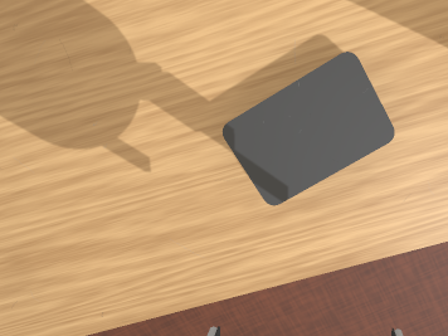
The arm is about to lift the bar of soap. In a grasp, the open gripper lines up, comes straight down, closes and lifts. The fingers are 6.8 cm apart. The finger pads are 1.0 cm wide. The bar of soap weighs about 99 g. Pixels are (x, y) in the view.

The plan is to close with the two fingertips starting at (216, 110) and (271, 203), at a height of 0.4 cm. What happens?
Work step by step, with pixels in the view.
Way in: clear.
The fingers overlap it by 2.1 cm from their tips.
They meet a corner or a slope.
That's too steep for friction to hold.
Answer: It slips out as the fingers close.
